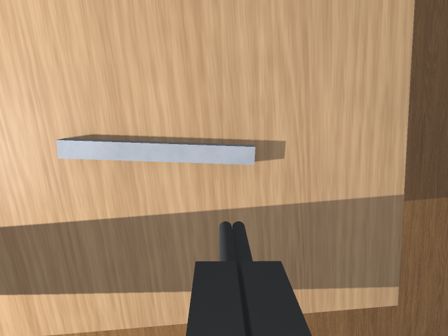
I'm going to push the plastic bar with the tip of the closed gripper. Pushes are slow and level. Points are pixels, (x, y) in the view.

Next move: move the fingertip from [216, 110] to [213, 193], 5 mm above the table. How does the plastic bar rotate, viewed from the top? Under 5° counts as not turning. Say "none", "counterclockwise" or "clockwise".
clockwise
